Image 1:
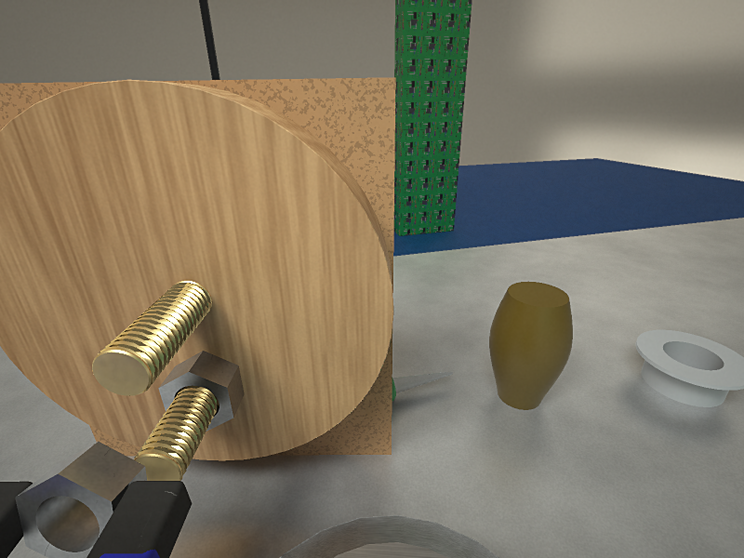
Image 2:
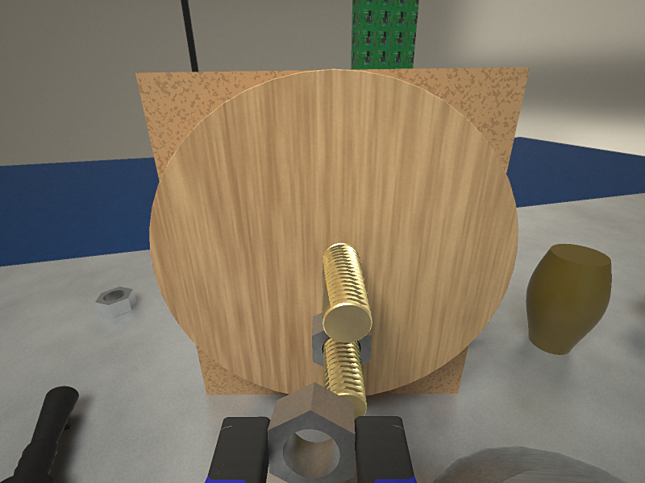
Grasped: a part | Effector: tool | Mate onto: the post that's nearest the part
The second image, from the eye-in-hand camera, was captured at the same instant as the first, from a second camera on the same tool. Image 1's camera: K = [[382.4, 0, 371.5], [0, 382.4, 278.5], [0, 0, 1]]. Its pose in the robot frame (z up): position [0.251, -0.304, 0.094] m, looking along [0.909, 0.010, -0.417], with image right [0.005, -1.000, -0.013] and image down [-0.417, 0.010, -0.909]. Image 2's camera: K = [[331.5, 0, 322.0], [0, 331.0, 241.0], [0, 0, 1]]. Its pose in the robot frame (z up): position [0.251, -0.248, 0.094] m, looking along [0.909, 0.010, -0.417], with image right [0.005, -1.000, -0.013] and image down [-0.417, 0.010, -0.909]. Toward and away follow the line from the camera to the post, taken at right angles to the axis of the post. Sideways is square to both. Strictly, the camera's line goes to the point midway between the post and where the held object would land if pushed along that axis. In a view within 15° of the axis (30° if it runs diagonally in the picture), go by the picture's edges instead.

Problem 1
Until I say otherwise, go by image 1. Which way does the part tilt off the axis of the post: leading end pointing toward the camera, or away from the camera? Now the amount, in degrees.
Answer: away, 8.9°
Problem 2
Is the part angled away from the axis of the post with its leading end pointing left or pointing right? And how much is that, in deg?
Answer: right, 10.2°
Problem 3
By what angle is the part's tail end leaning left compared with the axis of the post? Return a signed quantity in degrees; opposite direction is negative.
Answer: 10.2
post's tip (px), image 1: (155, 472)
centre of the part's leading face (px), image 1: (106, 485)
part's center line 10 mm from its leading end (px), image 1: (68, 523)
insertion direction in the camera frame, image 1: [0.00, -0.42, 0.91]
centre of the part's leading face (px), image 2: (315, 420)
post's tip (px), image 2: (345, 409)
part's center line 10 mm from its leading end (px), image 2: (311, 453)
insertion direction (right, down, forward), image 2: [0.00, -0.42, 0.91]
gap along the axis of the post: 5 mm
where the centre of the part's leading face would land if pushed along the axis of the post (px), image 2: (315, 405)
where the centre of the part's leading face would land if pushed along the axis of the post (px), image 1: (119, 467)
